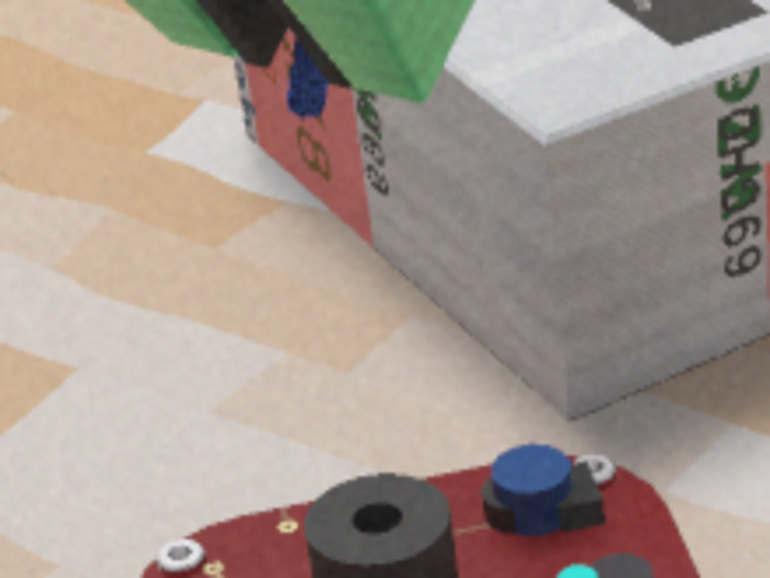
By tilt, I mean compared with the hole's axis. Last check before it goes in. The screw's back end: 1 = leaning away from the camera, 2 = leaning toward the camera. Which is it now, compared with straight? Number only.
2

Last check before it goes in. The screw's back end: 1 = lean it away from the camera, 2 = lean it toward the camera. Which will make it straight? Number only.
1

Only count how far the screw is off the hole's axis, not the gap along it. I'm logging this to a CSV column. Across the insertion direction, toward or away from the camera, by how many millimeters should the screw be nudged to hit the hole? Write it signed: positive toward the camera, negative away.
3.0

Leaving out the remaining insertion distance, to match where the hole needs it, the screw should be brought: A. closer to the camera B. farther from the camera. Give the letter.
A

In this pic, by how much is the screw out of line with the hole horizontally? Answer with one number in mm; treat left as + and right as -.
+0.8 mm

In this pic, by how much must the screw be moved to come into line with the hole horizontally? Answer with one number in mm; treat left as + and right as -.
-0.8 mm

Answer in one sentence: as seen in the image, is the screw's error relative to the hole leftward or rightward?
Its error is leftward.

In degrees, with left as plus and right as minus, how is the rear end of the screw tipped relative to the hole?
-12°

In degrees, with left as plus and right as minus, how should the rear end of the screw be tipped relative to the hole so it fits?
+12°

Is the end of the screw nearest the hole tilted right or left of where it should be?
left
